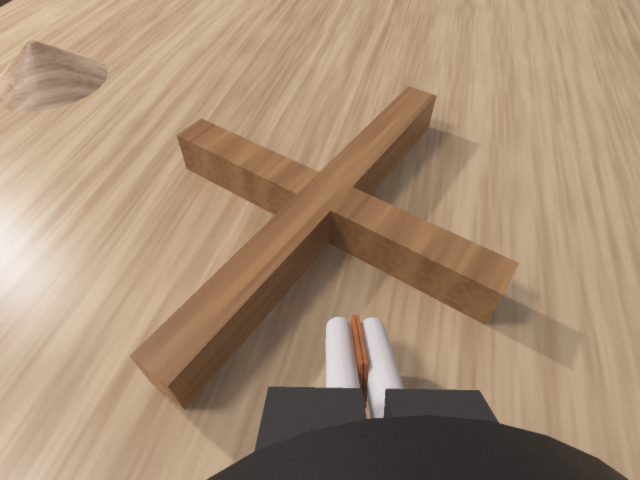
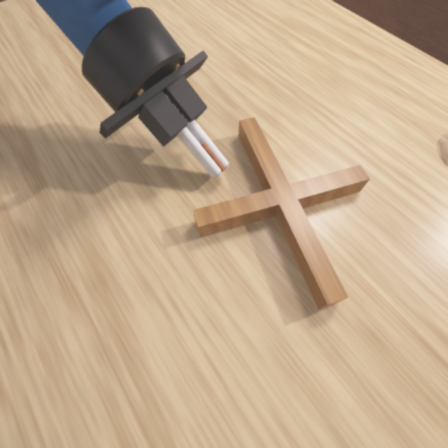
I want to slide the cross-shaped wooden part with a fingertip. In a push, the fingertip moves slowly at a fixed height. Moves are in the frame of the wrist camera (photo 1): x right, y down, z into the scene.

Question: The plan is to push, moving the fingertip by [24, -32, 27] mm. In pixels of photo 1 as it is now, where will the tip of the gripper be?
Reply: [416, 226]

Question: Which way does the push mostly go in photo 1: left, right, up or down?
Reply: up

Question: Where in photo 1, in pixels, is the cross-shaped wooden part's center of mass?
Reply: [324, 207]

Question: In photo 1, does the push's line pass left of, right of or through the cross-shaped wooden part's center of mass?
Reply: Right of it

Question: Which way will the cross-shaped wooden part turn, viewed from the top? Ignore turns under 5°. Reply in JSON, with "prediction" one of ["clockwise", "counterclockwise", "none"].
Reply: {"prediction": "counterclockwise"}

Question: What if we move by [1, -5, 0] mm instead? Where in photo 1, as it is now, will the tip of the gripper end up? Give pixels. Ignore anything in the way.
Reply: [356, 314]
